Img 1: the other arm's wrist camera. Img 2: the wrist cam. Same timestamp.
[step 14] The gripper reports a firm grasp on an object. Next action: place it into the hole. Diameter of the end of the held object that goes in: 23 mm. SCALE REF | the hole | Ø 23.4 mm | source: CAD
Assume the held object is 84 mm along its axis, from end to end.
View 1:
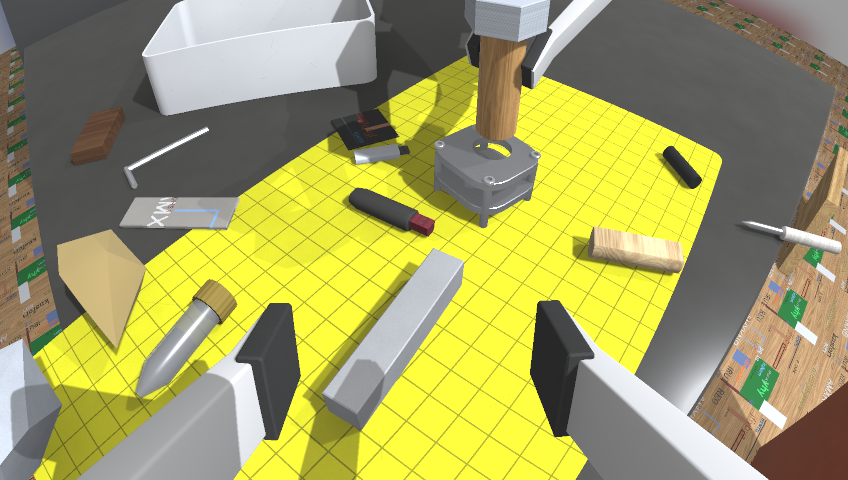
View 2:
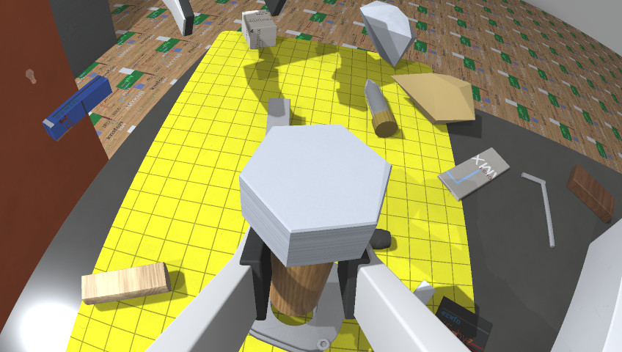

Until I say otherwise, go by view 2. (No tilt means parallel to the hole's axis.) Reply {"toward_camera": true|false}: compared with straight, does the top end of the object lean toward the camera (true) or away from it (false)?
{"toward_camera": false}

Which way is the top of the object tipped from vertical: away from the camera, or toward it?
away

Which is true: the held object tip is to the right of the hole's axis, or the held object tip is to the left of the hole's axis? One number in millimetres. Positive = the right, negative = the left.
-1.0
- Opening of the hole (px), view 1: [492, 147]
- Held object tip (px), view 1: [495, 130]
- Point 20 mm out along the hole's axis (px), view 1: [495, 119]
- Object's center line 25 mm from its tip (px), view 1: [499, 93]
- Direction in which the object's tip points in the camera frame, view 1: [0.02, 0.64, 0.77]
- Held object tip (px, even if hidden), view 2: [294, 294]
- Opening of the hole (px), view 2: [294, 303]
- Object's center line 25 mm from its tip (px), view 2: [299, 271]
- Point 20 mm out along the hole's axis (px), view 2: [297, 290]
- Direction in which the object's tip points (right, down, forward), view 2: [-0.12, 0.66, 0.74]
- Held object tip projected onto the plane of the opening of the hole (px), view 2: [292, 302]
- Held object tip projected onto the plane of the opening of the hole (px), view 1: [493, 148]

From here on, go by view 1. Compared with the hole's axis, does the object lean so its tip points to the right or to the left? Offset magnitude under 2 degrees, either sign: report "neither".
neither
